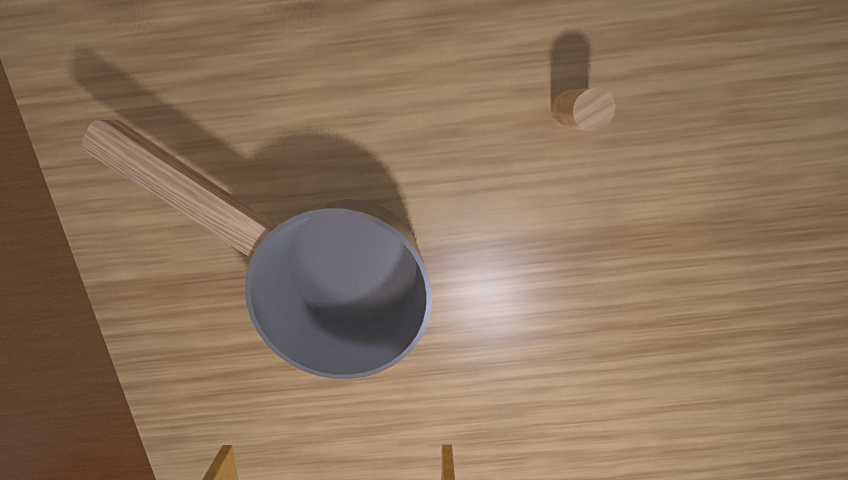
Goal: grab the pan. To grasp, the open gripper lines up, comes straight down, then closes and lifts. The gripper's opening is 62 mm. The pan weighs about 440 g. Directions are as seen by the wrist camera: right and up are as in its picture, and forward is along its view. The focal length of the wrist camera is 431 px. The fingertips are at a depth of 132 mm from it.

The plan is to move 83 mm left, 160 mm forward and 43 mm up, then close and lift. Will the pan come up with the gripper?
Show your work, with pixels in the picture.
Open fingertips: [218, 279] and [309, 280]
Their height above the table: 39 mm
Way in: clear.
The fingers overlap it by 21 mm from their tips.
Width at the pads: 7 mm
Once gripped, the pads press on it head-on.
Weight: about 440 g
Center of mass: [338, 271], 49 mm horizontally from the middle of where it's gripped
The pads can hold that.
Answer: Yes.

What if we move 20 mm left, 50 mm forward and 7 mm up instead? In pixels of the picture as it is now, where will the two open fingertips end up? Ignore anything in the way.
[243, 391] and [390, 391]
